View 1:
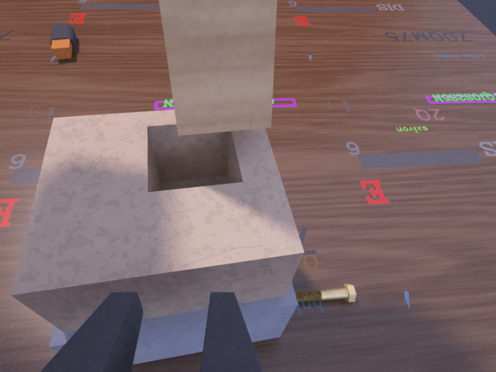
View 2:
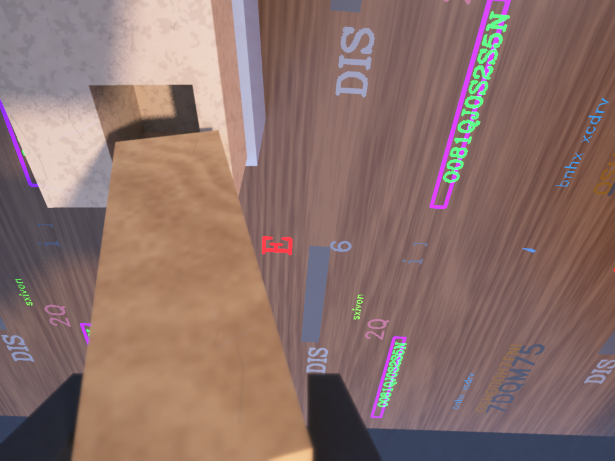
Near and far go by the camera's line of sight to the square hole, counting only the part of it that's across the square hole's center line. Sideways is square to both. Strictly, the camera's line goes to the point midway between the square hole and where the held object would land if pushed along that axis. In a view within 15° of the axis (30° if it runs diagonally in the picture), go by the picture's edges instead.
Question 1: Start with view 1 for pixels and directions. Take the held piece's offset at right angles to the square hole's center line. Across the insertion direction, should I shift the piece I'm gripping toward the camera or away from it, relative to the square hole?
I should shift it toward the camera.
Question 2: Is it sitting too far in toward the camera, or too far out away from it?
Too far out away from it
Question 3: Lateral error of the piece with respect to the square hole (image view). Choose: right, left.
Right
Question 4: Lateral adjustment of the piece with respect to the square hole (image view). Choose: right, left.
Left
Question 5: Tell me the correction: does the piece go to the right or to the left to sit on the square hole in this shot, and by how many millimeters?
To the left, 12.0 millimeters
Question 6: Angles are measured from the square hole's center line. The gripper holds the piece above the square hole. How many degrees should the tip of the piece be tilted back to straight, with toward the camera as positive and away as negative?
-15.7°
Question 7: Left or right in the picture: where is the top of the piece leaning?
Left
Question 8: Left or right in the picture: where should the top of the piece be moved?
Right
